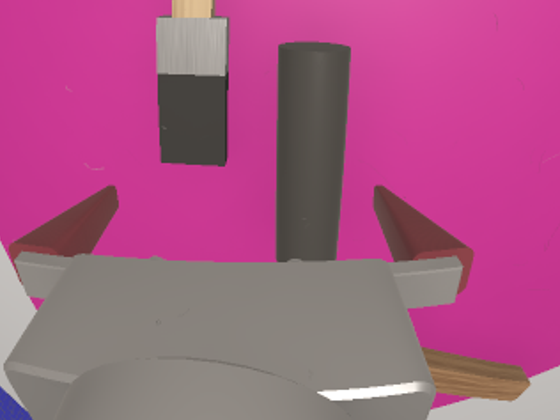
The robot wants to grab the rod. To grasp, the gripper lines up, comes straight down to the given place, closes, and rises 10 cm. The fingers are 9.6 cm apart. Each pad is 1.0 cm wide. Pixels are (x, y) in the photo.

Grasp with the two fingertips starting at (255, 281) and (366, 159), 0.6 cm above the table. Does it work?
No.
